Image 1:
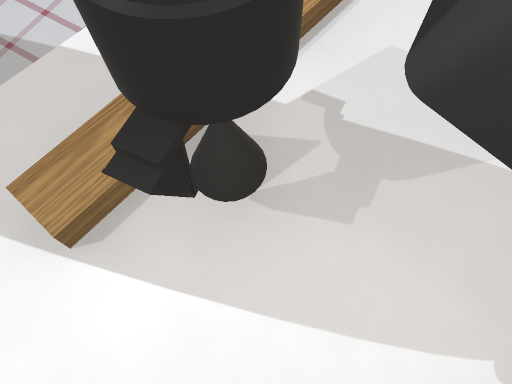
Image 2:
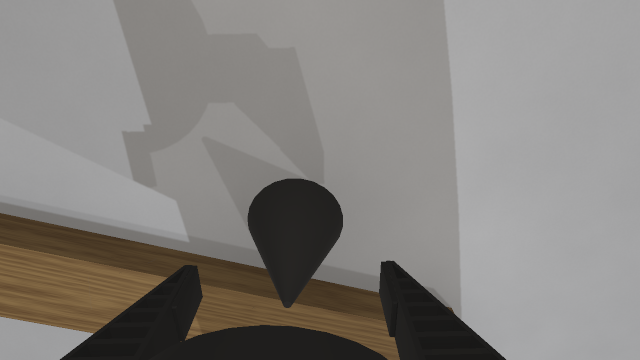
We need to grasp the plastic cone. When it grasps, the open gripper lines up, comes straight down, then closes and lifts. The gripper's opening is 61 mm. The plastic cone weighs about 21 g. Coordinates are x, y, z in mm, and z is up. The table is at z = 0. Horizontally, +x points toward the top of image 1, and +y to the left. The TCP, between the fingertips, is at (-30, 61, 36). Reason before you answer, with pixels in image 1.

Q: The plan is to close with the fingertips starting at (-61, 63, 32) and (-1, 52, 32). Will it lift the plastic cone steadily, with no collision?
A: Open fingertips: (212, 193) and (239, 80)
Their height above the table: 32 mm
Way in: clear.
The fingers overlap it by 17 mm from their tips.
Width at the pads: 15 mm
Once gripped, the pads press on it about 20° from head-on.
Weight: about 21 g
Center of mass: (226, 153), 1 mm horizontally from the middle of where it's gripped
The pads can hold that.
Answer: Yes
